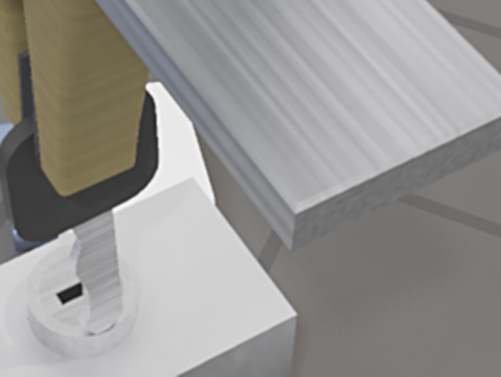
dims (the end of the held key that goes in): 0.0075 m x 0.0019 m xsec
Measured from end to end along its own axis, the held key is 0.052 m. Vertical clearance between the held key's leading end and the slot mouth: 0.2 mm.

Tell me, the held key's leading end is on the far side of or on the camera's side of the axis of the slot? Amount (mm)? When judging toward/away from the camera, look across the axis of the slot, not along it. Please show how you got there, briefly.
Bottom at (100, 326), slot at (81, 288)
Gap along the axis ≈ 0.2 mm
Pushed straight in, it lands at (100, 327)
Its miss has a component of 39.6 px towards the camera
Scale that way ≈ 5.42 px/mm
Offset = 39.6 / 5.42 = 7.3 mm
=> 7.3 mm to the camera's side
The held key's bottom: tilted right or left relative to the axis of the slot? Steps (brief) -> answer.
Bottom at (100, 326)
30 mm back along its center line: (86, 206)
If it were straight, that would be at (95, 208)
The difference has a component of 9.1 px left
At about 6.97 px/mm, that's 9.1 / 6.97 = 1.3 mm
Its upper end leans asin(1.3 / 30) = 2° that way, so its bottom points right
=> right
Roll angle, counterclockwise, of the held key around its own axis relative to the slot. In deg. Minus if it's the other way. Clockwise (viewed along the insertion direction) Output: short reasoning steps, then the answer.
Across its bottom, its midline runs from (93, 330) to (106, 323)
Matched to the slot, that would run from (93, 330) to (106, 323)
So it's rolled about 0°
=> 0
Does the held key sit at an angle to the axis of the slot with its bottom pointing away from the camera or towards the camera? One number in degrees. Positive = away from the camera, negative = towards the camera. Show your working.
If it were straight, the held key would be seen about 33° from end-on
It's seen about 34° from end-on
Its upper end leans 34 - 33 = 1° away from the camera, so its bottom points towards the camera
=> -1
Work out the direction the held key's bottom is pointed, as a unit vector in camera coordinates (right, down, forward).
[0.07, 0.74, 0.67]
